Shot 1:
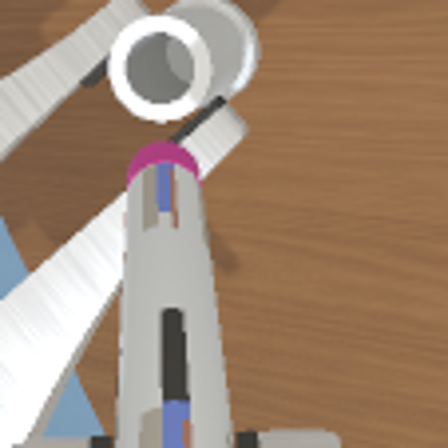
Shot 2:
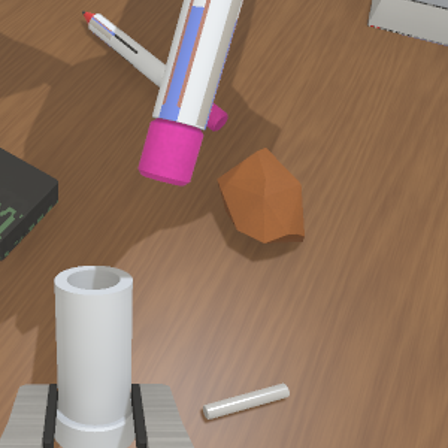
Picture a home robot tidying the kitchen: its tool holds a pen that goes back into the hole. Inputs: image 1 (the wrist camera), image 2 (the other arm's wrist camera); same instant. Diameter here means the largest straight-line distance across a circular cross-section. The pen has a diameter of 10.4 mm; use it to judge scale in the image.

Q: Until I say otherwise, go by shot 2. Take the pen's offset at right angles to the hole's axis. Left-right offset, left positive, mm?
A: -14 mm
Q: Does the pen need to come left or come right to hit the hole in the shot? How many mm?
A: Left, 14 mm
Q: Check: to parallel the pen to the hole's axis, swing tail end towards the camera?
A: yes
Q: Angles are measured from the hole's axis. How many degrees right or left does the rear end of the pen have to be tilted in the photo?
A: 14.5° left.
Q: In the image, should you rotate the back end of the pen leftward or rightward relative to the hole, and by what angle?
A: Leftward, 14.5°
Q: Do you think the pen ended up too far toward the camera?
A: Yes
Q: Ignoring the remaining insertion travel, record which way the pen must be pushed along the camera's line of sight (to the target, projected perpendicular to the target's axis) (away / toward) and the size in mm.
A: Away, 3 mm
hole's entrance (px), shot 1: (159,68)
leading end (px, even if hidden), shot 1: (163,174)
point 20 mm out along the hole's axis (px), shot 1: (127,81)
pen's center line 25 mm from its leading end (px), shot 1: (166,235)
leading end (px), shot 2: (162,180)
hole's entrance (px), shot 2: (93,279)
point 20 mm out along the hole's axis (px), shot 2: (92,188)
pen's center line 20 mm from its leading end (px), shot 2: (191,77)
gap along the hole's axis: 22 mm
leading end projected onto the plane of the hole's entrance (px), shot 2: (159,286)
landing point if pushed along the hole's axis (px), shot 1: (196,150)
